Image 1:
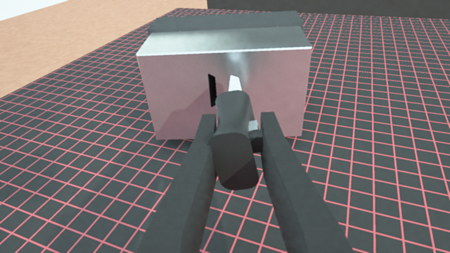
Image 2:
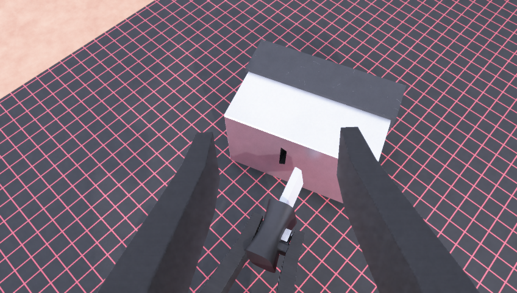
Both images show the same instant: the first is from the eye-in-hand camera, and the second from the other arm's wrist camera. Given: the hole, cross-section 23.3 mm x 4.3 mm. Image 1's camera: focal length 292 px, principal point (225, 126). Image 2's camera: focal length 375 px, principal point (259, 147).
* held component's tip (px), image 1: (238, 92)
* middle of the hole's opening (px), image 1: (212, 91)
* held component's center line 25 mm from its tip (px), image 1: (237, 116)
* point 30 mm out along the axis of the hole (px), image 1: (209, 118)
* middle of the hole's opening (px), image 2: (282, 156)
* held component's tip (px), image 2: (299, 176)
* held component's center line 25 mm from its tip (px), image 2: (284, 209)
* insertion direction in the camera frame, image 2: [0.39, -0.81, 0.44]
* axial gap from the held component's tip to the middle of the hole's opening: 11 mm
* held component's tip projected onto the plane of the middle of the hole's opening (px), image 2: (305, 162)
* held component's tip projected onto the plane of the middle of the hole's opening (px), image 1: (238, 83)

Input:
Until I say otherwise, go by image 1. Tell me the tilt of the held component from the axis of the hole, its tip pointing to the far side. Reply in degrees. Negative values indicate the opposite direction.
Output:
0

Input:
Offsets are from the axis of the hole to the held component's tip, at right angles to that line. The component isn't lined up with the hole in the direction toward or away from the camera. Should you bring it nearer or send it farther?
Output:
Farther

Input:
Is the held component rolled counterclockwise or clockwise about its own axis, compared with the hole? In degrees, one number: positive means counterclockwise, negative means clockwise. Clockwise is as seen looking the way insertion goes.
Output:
11

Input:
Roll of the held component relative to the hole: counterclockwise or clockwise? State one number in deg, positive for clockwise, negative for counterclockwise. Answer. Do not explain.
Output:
-11
